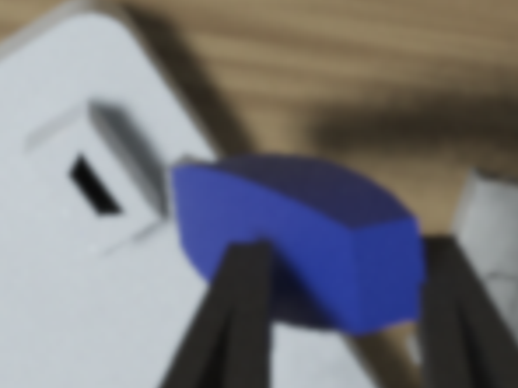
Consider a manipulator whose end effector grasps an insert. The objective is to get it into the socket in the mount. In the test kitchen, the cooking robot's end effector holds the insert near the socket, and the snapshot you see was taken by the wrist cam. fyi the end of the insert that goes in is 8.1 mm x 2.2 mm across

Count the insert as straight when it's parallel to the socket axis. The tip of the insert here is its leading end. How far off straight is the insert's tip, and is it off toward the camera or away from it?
12°, away from the camera

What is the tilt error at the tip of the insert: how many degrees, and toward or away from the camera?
12° away from the camera

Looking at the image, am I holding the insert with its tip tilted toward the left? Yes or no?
Yes

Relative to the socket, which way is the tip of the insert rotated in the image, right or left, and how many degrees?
Left, 16 degrees

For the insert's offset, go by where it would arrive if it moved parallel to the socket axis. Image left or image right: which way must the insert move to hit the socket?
Image left

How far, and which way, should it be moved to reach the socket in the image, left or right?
8.6 mm left

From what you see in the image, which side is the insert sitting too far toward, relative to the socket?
The right

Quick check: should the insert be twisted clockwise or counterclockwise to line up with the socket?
counterclockwise

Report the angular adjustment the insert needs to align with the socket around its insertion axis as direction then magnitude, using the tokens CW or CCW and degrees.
CCW 29

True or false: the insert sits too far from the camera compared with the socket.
False
